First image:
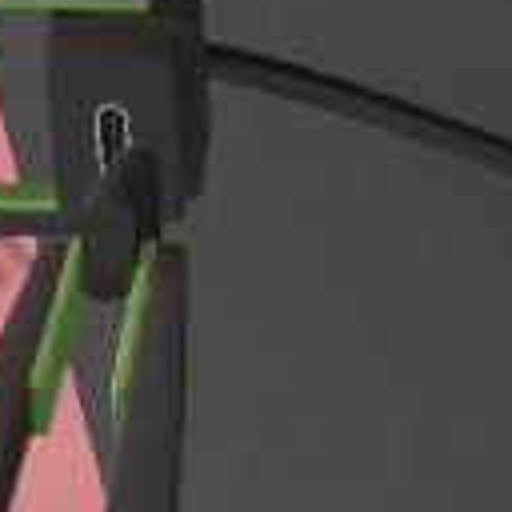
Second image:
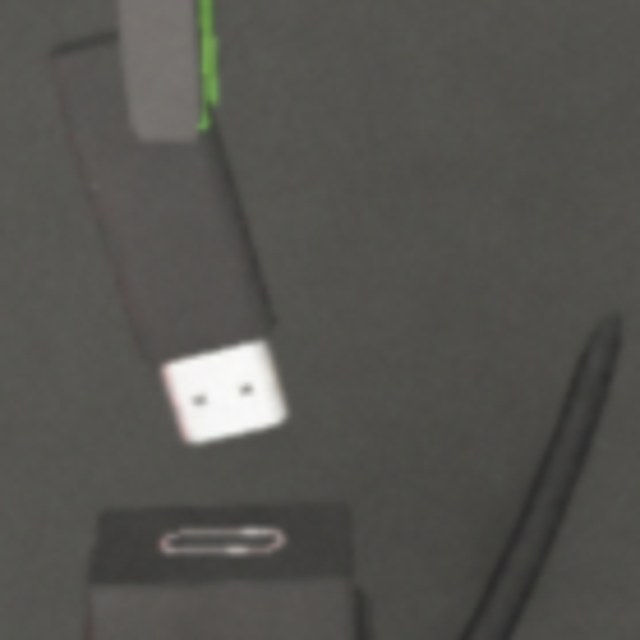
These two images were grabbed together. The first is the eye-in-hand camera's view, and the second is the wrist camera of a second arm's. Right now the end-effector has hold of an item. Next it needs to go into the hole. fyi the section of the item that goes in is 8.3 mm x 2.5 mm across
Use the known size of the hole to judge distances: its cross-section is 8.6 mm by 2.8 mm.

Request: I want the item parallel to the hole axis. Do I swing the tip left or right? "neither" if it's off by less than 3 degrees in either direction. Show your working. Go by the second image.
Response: Tip at [236, 427]
30 mm back along its center line: [115, 44]
If it were straight, that would be at [215, 31]
The difference has a component of 101.0 px left
At about 14.44 px/mm, that's 101.0 / 14.44 = 7.0 mm
Its tail end leans asin(7.0 / 30) = 13° that way, so its tip points right
Final answer: left

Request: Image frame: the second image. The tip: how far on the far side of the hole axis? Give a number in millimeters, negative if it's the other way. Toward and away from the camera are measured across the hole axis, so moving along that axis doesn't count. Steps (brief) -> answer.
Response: The second image: tip at [236, 427], hole at [222, 541]
The first image: tip at [145, 184], hole at [113, 144]
Let g be the gap along the axis, d the offset away from the second image's camera, and s the offset to the right in the second image
s ≈ 1.6 mm
In the second image it looks 8.6 mm out along the axis: 0.9 g + 0.44 d = 8.6
In the first image it looks 4.3 mm across the axis (right is positive): 0.93 d + 0.38 s = 4.3
Solving: g = 7.6 mm, d = 4.0 mm
Final answer: 4.0

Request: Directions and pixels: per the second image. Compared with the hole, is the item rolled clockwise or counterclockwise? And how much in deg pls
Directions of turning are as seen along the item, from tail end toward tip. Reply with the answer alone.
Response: 3 degrees clockwise

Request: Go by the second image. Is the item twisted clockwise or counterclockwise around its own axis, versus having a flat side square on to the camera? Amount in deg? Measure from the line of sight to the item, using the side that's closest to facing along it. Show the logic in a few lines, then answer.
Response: Across its tip, its midline runs from [185, 439] to [288, 415]
Square to the camera, that would run from [185, 443] to [287, 412]
So it's rolled about 11° clockwise
Final answer: 11 degrees clockwise
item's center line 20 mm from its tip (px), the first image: [121, 225]
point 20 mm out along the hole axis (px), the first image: [90, 224]
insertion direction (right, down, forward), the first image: [0.01, -0.40, 0.91]
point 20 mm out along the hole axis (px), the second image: [207, 292]
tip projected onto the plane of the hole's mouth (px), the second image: [241, 518]
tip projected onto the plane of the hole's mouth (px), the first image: [152, 154]
